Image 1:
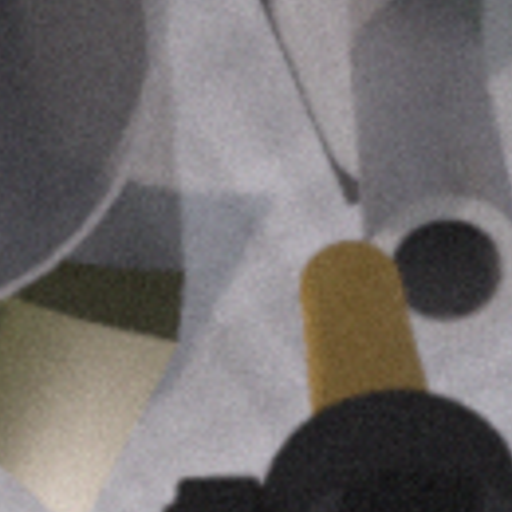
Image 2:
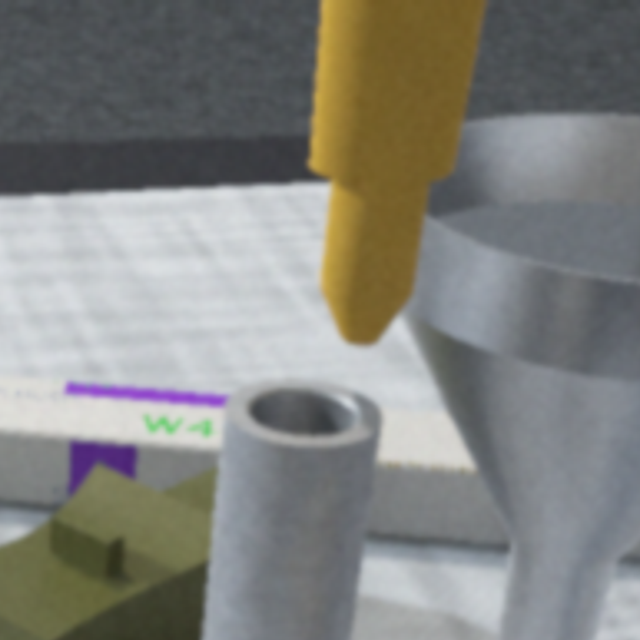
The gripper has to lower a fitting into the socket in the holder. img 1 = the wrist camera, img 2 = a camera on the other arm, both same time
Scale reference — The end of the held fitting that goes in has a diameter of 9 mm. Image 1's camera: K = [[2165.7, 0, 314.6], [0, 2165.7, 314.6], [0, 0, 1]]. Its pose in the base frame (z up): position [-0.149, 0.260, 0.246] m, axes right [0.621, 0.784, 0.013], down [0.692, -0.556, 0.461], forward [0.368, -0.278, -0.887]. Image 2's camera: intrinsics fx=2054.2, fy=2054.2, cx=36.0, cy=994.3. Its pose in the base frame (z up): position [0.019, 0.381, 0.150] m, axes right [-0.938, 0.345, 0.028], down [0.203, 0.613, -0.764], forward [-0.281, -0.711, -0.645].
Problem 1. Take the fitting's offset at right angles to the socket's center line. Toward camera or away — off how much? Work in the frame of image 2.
8.9 mm away from the camera.
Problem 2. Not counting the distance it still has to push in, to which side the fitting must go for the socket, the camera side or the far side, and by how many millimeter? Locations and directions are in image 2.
To the camera side, 8.9 mm.
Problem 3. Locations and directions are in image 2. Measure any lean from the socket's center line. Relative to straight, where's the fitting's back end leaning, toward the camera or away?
It's leaning toward the camera.
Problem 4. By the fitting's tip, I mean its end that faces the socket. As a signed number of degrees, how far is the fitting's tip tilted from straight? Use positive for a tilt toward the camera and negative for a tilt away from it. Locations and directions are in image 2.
-3°
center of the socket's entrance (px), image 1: (446, 270)
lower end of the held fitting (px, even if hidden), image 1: (344, 261)
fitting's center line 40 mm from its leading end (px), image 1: (390, 496)
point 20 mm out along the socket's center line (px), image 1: (462, 375)
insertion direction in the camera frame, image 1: [-0.01, -0.46, 0.89]
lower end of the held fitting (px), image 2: (359, 337)
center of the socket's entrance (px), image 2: (303, 411)
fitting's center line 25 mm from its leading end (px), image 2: (395, 70)
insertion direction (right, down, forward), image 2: [-0.03, 0.76, 0.65]
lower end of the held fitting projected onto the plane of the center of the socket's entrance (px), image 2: (354, 377)
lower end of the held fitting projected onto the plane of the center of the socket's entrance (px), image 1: (343, 241)
